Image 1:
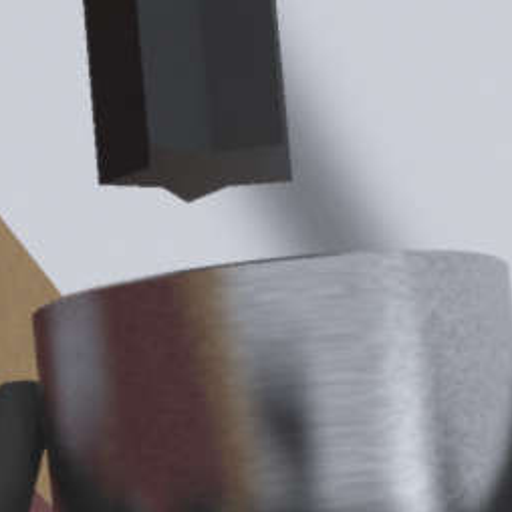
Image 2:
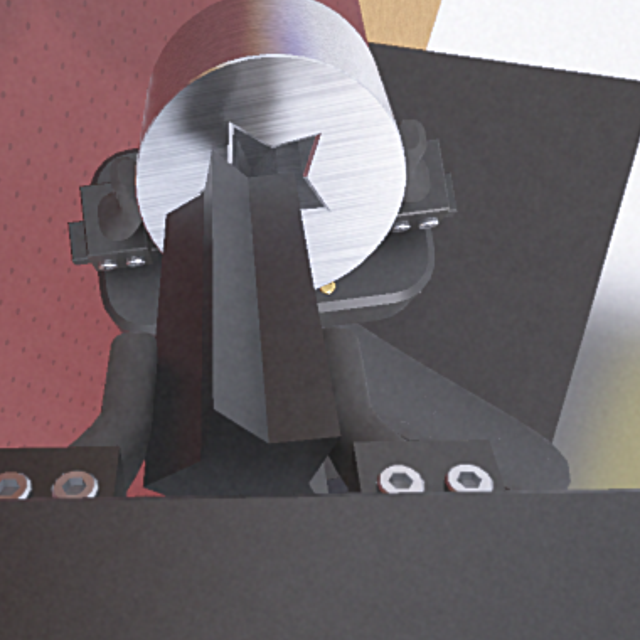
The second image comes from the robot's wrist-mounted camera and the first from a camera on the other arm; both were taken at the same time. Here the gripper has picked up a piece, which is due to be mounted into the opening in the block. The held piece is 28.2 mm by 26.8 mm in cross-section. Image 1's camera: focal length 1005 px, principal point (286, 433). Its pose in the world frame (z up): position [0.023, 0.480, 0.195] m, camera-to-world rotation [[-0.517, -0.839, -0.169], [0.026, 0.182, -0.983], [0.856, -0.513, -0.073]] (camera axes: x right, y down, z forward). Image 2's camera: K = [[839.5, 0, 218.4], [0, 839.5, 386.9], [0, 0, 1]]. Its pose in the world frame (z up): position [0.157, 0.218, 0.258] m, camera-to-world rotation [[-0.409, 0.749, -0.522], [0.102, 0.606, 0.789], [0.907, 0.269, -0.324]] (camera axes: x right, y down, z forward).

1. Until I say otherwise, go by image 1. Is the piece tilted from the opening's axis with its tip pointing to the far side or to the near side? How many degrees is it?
Near side, 3°
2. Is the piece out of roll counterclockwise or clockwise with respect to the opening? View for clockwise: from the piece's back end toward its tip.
Clockwise
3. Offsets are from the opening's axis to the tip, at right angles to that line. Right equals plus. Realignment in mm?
6.6 mm
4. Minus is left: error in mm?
-6.6 mm
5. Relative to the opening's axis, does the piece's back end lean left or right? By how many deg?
Right, 1°
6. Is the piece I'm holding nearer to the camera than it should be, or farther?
It's farther than it should be.
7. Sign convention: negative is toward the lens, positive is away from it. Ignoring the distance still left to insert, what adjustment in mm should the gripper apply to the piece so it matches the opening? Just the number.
-4.8
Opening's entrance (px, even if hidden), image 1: (264, 297)
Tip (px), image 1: (202, 173)
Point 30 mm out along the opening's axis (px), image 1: (240, 75)
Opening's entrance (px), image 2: (265, 184)
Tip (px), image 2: (236, 212)
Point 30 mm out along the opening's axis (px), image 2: (271, 258)
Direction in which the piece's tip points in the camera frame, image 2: [-0.01, -0.64, 0.77]
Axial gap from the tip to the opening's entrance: 1.86 cm
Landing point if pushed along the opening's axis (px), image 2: (234, 169)
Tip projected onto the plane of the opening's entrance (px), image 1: (217, 306)
